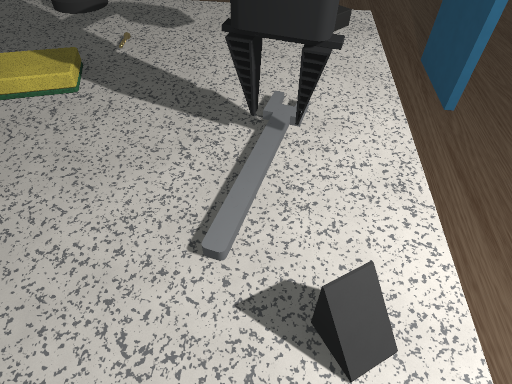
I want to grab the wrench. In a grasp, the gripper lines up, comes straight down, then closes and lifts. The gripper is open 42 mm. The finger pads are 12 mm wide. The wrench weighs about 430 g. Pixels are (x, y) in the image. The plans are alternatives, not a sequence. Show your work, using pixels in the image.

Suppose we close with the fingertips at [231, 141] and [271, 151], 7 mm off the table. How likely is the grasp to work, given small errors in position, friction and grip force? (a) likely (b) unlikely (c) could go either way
Way in: a finger hits the wrench at [269, 152].
Answer: b

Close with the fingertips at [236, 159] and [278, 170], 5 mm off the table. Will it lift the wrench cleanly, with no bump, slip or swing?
Way in: clear.
The fingers overlap it by 6 mm from their tips.
Width at the pads: 18 mm
Once gripped, the pads press on it head-on.
Weight: about 430 g
Center of mass: [264, 151], 19 mm horizontally from the middle of where it's gripped
The pads can hold that.
Answer: Yes.
